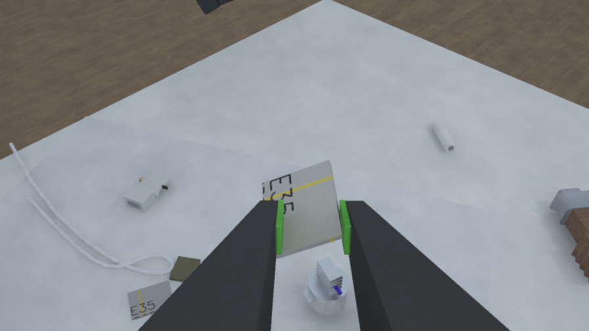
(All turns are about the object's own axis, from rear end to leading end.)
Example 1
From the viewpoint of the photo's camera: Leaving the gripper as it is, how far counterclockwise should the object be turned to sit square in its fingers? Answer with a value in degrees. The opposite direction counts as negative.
-22
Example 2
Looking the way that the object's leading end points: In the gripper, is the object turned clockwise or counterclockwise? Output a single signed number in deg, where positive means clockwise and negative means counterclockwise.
-22
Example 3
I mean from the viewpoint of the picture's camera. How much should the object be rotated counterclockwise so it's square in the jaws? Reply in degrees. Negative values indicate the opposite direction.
-22
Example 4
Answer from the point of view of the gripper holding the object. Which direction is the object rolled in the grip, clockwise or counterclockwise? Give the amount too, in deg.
Counterclockwise, 22°
